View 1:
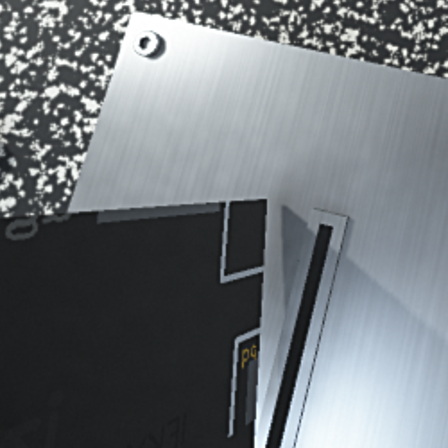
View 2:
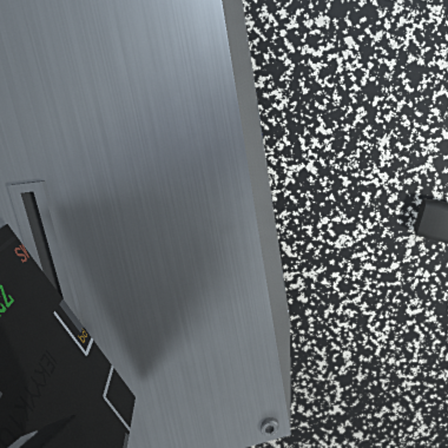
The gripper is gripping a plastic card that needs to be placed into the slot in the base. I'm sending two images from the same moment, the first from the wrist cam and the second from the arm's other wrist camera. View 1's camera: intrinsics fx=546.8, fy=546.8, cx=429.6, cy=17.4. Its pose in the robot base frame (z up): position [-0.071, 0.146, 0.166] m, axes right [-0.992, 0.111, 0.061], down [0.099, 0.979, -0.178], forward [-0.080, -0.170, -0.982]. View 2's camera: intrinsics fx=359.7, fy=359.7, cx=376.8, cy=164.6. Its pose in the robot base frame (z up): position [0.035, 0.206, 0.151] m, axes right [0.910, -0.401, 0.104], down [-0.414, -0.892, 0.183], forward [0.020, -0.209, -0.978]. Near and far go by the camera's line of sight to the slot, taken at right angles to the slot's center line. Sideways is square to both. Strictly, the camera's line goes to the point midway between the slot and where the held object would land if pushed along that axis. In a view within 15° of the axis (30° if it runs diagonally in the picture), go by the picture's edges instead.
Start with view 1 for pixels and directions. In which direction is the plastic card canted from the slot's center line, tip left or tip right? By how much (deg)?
Right, 13°

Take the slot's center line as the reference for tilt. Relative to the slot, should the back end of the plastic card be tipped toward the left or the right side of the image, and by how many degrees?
Toward the right side, 13 degrees

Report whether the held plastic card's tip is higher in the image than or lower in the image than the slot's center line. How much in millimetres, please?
Higher, 4.8 mm

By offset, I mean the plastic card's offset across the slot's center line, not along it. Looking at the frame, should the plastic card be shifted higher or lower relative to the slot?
Lower

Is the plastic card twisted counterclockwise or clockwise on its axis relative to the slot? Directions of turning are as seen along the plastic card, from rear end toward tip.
Counterclockwise

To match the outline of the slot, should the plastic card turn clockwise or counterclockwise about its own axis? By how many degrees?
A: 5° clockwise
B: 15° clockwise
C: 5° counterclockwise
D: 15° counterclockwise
B

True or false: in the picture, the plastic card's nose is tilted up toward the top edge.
False

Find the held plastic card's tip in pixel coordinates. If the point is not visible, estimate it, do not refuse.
(256, 373)

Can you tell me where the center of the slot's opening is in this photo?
(285, 396)

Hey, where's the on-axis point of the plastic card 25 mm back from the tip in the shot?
(134, 442)

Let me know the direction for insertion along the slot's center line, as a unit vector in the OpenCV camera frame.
[0.07, 0.21, 0.98]

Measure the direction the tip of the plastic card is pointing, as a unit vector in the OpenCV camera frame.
[0.30, 0.26, 0.92]

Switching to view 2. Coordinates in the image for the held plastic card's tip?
(75, 319)

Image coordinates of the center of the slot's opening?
(58, 301)

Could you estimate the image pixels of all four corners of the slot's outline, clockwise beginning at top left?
(20, 192), (33, 191), (91, 396), (79, 399)

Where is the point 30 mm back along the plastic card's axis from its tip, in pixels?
(28, 412)

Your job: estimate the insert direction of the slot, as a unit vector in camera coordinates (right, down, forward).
[-0.24, -0.17, 0.96]

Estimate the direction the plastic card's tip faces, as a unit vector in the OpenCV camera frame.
[-0.46, -0.15, 0.87]

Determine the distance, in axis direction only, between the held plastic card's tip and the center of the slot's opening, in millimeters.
3.6 mm

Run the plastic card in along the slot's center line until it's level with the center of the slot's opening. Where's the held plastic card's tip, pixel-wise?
(84, 311)

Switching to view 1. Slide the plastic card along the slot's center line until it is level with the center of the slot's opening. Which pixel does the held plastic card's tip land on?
(264, 364)

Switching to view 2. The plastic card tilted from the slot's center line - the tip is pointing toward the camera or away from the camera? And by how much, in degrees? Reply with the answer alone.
Away, 11°

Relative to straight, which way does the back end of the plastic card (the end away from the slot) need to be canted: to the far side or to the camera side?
Far side
